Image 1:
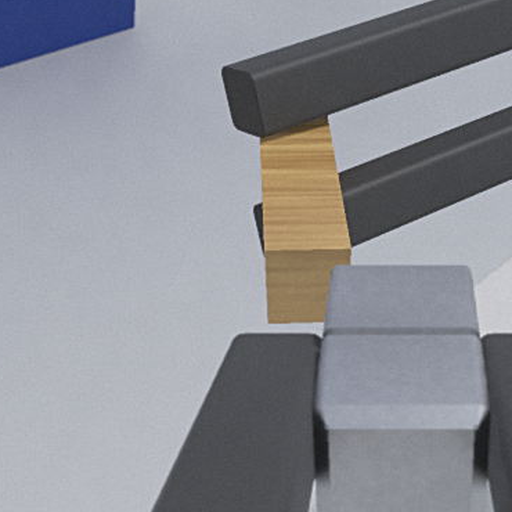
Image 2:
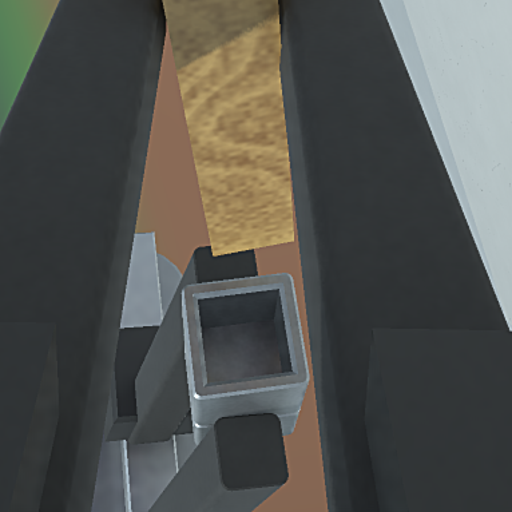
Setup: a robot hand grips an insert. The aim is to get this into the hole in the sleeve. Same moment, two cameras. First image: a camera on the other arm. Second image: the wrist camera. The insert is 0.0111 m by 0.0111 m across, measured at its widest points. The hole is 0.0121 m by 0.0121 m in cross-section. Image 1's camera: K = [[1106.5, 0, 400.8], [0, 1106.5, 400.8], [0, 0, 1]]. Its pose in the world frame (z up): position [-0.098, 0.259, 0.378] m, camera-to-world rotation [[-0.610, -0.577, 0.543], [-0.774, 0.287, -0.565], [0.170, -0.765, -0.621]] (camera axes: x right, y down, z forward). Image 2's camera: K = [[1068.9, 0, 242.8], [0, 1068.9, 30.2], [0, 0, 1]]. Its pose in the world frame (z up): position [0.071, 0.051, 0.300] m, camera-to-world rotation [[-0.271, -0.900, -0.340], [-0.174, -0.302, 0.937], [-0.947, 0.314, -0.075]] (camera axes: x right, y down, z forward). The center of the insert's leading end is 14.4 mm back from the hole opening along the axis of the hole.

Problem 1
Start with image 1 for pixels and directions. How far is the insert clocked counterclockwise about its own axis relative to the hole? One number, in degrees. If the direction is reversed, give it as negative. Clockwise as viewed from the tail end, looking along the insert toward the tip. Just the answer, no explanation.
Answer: 2
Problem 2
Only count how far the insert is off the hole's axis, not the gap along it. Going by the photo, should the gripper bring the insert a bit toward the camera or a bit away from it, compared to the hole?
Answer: A bit toward the camera, 3 mm.
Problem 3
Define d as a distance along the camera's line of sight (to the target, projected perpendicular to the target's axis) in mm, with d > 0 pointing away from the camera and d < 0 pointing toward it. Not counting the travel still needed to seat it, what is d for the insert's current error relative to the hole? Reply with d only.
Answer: 3
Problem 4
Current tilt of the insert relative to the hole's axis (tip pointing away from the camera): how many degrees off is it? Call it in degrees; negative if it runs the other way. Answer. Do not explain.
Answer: 4
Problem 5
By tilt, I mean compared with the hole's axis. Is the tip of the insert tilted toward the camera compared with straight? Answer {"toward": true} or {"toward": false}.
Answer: {"toward": false}
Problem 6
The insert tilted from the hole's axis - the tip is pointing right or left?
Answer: right
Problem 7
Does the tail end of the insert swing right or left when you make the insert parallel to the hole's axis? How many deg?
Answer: 7° right
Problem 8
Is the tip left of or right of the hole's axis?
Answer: left
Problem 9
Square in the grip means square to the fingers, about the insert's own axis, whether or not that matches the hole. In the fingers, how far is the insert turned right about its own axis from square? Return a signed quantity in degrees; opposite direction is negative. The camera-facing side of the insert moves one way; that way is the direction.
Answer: 10
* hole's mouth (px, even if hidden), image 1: (401, 326)
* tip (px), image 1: (308, 287)
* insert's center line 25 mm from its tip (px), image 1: (299, 203)
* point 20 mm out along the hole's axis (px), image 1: (401, 258)
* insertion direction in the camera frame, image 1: [0.00, 0.52, -0.85]
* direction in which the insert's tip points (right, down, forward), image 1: [0.12, 0.58, -0.80]
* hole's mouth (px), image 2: (244, 333)
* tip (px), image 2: (246, 212)
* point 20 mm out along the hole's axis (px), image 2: (249, 286)
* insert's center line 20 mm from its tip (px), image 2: (235, 132)
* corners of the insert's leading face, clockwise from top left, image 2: (201, 185), (278, 171), (294, 240), (213, 256)
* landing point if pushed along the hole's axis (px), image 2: (243, 250)
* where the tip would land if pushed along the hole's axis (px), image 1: (300, 338)
